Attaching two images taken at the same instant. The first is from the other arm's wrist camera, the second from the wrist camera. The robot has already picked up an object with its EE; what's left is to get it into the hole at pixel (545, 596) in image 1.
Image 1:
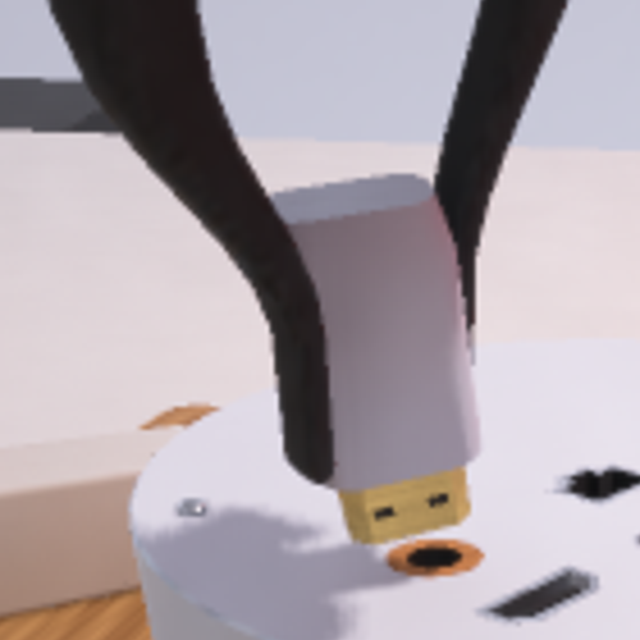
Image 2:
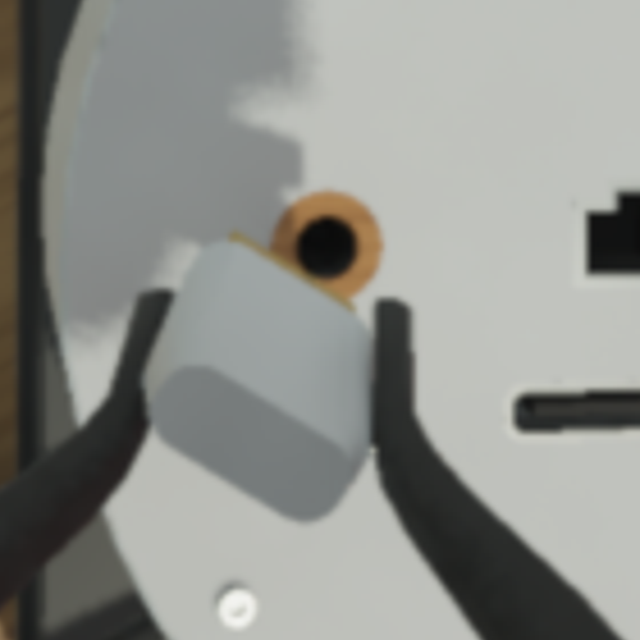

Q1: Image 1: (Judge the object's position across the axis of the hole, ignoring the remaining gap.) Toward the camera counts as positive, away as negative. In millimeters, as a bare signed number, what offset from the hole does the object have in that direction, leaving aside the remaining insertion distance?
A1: -6.4

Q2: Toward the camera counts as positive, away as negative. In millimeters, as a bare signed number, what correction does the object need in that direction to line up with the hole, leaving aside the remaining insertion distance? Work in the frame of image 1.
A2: 6.4

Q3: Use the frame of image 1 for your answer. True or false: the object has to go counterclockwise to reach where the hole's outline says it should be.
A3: True.

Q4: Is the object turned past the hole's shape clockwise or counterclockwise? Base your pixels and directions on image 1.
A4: clockwise

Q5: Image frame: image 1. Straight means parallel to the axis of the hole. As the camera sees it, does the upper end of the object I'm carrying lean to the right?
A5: No

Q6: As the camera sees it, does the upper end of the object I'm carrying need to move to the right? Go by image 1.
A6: Yes

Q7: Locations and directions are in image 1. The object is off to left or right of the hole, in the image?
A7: Left

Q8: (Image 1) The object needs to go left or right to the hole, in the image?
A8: Right

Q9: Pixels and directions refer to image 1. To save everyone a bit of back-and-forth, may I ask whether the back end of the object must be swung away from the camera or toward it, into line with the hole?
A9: Away

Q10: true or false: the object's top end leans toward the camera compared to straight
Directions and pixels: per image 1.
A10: true

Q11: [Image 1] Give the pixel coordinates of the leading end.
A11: (411,525)

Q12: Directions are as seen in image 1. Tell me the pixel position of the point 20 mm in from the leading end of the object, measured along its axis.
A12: (382,372)

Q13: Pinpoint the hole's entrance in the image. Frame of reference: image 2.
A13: (324,419)

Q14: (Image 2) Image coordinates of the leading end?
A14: (283,285)

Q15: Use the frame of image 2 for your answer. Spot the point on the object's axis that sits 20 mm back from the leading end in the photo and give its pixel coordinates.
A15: (268,356)

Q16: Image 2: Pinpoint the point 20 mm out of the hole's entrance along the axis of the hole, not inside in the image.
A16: (370,475)

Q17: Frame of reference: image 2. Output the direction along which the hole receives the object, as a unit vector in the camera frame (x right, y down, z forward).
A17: [-0.18, -0.05, 0.98]

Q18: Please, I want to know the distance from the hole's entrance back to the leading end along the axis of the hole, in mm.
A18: 6.6

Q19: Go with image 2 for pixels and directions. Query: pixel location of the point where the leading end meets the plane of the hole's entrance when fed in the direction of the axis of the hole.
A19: (271,274)

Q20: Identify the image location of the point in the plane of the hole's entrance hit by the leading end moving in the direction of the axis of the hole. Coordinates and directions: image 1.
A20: (416,578)

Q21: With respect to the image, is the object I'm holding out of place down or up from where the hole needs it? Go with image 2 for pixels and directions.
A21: up

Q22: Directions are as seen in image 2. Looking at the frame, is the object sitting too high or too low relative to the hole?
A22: Too high

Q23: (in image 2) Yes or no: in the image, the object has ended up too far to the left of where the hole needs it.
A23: Yes

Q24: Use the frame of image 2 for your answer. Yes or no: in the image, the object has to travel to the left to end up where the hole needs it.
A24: No
